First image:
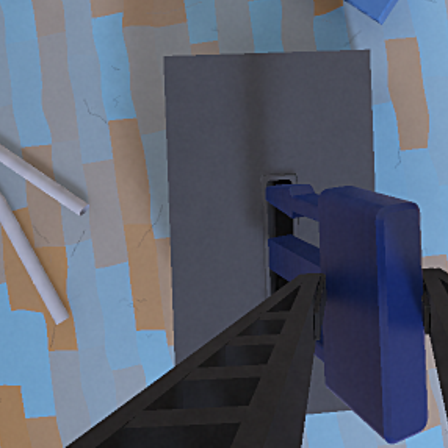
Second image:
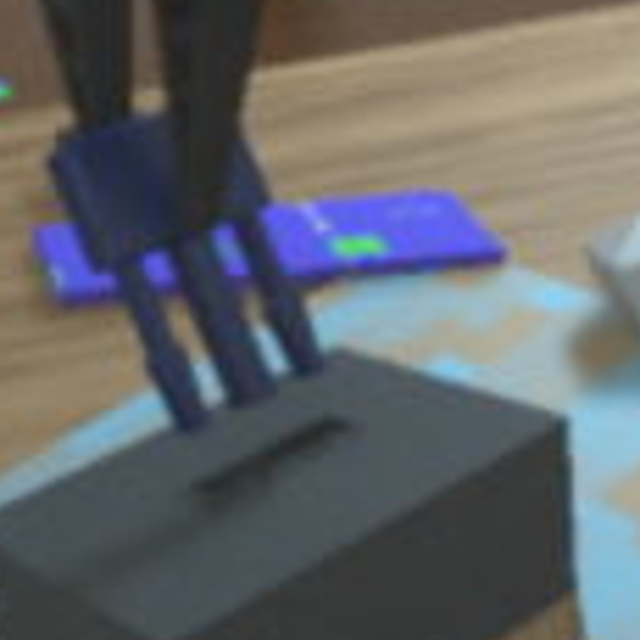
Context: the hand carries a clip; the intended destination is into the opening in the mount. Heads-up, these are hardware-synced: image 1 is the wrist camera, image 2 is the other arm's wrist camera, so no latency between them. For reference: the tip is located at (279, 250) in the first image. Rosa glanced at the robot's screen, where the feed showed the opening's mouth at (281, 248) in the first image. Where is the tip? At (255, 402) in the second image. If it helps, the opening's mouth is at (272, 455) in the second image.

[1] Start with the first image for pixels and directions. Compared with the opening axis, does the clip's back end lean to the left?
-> No
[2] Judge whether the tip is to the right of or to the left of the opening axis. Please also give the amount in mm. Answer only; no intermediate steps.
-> Left, 0.4 mm
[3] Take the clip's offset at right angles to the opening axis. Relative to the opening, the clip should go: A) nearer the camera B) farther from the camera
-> B
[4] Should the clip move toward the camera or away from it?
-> away
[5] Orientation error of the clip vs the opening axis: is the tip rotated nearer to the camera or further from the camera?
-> Further
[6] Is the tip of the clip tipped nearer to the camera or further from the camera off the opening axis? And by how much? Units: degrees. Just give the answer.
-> Further, 5 degrees
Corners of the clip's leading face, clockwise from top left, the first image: (265, 186), (288, 183), (293, 313), (270, 319)
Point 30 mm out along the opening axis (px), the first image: (275, 289)
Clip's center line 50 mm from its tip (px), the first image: (397, 317)
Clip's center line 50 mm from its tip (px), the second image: (140, 134)
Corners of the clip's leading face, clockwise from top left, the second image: (178, 437), (307, 374), (329, 368), (198, 432)
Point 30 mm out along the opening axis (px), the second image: (255, 294)
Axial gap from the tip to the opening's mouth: 11.1 mm
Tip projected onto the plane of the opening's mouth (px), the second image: (261, 460)
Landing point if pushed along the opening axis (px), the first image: (281, 238)
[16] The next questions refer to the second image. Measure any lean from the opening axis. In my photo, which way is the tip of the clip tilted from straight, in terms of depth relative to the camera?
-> Toward the camera
